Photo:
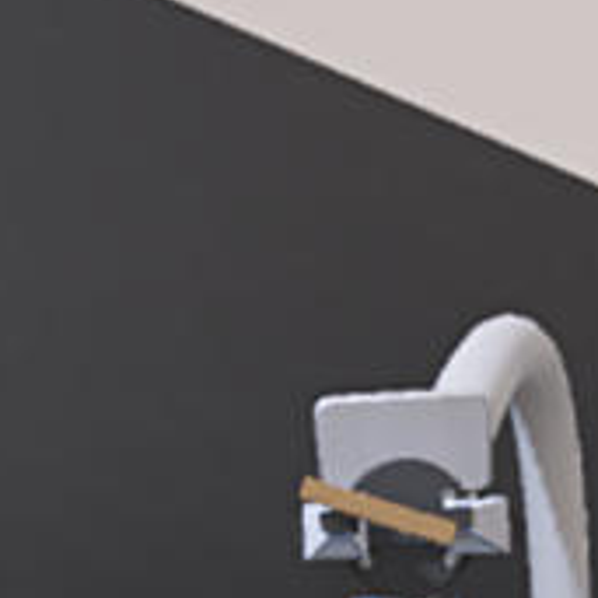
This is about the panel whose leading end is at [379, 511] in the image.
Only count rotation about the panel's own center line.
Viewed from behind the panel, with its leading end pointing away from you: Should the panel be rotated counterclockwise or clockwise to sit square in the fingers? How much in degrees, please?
Clockwise, 19°
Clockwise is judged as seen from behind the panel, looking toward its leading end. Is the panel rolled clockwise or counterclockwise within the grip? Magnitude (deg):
Counterclockwise, 19°
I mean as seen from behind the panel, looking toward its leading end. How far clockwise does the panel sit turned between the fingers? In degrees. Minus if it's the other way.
-19
